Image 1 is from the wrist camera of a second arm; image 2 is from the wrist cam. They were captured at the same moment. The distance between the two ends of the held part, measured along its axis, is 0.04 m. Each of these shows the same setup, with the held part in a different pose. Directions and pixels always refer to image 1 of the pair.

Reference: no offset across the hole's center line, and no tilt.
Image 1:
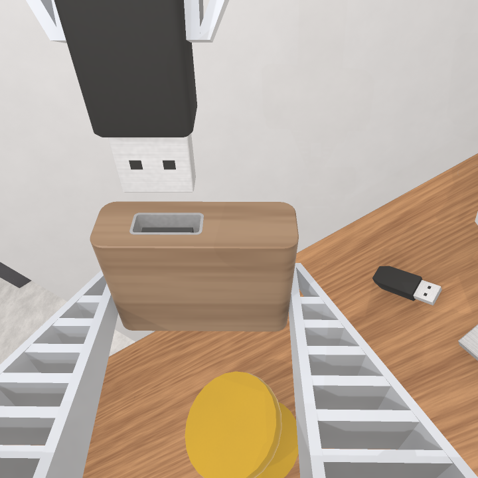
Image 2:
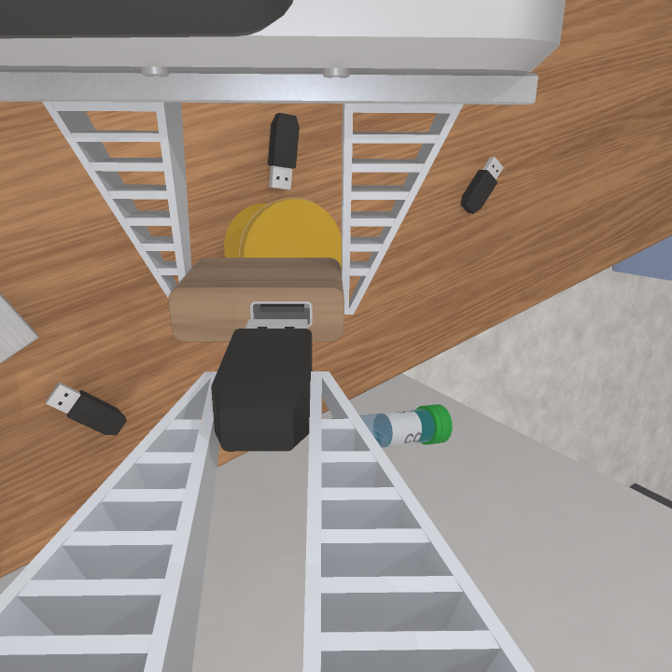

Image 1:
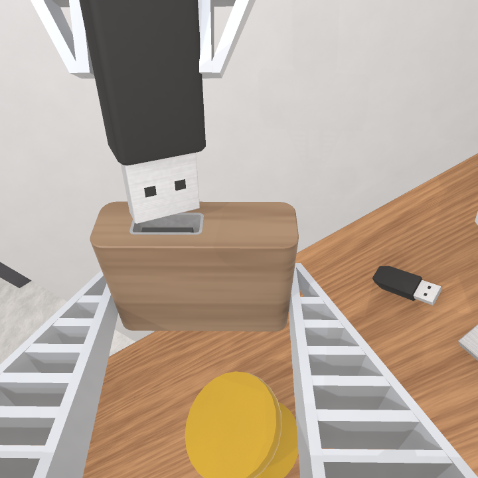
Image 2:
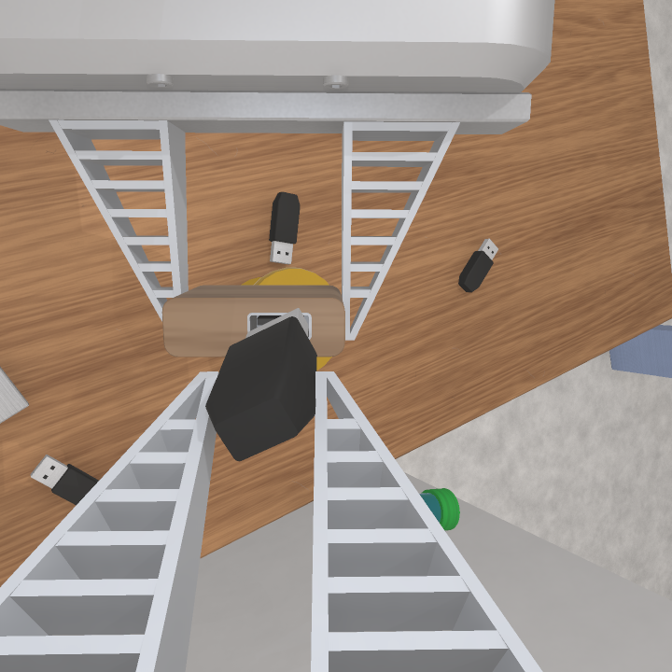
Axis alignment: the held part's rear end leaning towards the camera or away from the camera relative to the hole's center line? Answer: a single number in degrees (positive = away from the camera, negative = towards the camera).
10
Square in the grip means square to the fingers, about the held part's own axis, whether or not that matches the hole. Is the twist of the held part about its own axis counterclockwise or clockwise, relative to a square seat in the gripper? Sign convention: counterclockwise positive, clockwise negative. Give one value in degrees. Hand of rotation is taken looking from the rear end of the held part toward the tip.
27
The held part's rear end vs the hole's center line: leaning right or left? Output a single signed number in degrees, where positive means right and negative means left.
3
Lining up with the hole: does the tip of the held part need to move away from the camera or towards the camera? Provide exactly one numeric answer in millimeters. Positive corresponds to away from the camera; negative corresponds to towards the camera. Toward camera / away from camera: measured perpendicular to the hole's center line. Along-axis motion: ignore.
0

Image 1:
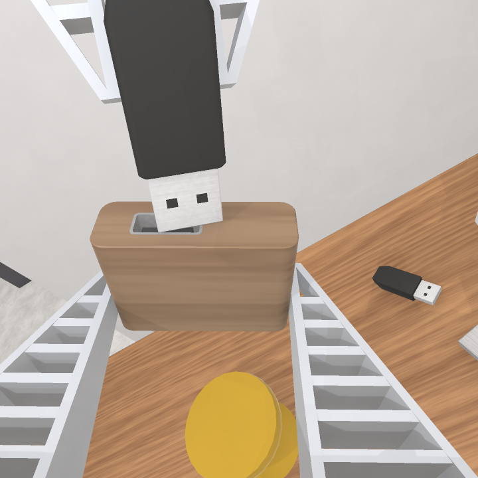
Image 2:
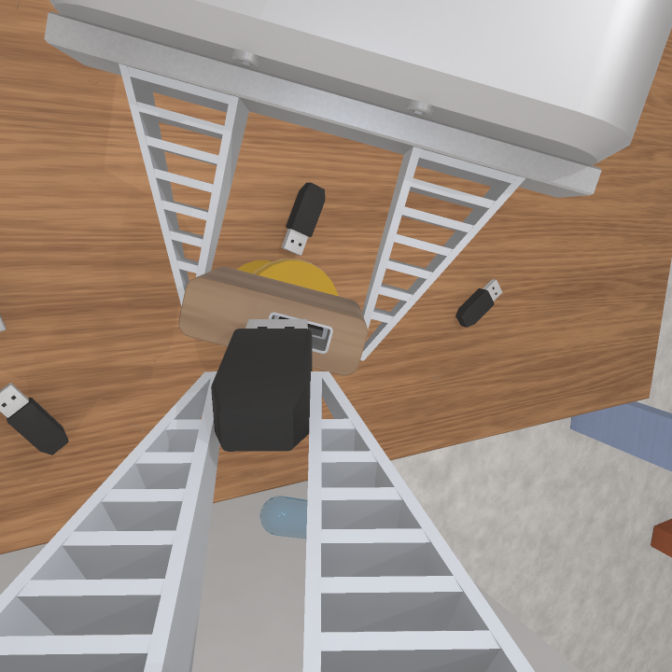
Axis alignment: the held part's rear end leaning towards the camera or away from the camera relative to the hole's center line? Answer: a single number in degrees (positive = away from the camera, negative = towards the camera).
10
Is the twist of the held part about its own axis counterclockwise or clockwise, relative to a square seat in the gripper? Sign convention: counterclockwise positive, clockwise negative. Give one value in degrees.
0
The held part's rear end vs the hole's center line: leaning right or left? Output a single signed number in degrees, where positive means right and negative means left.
-1

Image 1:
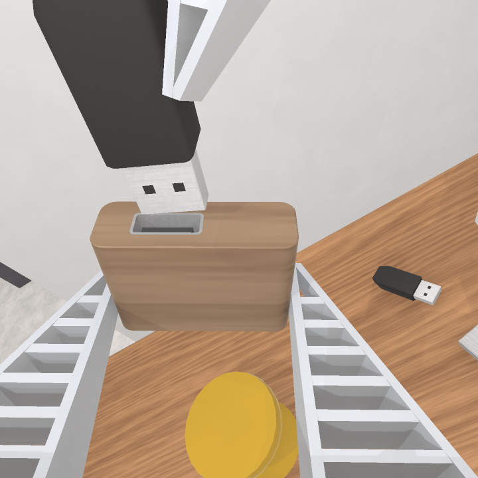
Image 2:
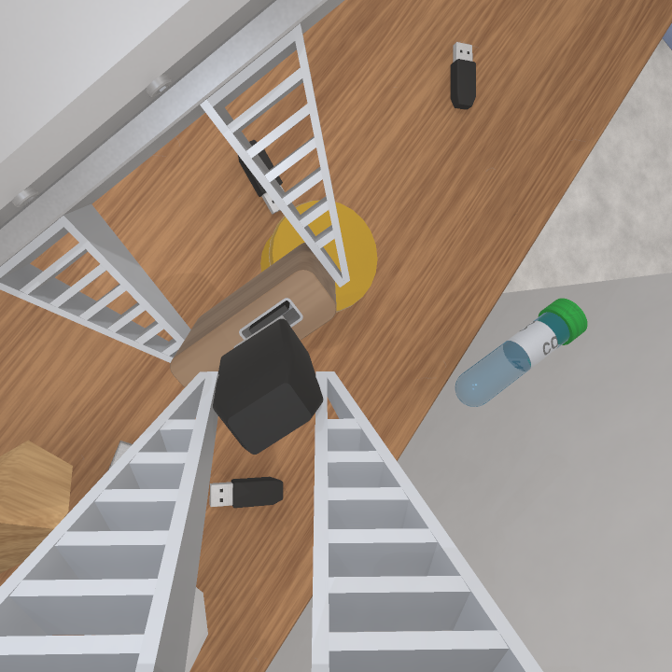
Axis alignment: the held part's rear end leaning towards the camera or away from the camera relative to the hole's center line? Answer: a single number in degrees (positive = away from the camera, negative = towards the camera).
2
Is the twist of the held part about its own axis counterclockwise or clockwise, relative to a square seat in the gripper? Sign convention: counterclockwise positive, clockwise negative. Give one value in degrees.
32
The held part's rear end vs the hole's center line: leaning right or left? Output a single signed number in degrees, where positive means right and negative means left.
-9
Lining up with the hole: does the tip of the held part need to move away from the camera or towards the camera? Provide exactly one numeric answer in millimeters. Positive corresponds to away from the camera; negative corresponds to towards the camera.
0
